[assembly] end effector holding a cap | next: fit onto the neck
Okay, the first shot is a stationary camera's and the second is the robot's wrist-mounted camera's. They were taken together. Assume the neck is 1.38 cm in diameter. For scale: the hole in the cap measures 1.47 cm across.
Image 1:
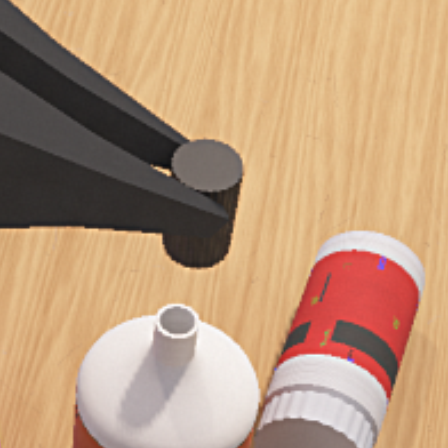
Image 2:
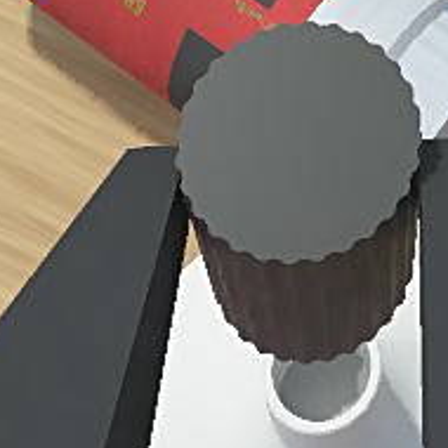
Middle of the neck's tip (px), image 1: (177, 320)
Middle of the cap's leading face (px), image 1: (196, 242)
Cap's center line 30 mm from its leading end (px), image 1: (207, 169)
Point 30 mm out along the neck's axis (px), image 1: (186, 255)
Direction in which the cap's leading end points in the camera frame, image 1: [-0.05, 0.52, 0.85]
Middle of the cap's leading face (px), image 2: (313, 253)
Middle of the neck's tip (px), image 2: (321, 367)
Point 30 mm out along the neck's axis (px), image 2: (309, 292)
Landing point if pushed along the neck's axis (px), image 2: (327, 346)
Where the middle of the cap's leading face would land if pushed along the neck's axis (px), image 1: (184, 320)
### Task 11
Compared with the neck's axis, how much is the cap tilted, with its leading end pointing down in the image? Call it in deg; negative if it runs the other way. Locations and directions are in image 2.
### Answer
0
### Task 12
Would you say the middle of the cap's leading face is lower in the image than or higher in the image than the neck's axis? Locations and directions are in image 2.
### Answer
Higher
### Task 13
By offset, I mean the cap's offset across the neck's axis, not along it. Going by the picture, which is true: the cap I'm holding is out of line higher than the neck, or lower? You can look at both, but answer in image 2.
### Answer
higher
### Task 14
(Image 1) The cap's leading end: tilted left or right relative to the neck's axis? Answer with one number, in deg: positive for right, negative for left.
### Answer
0
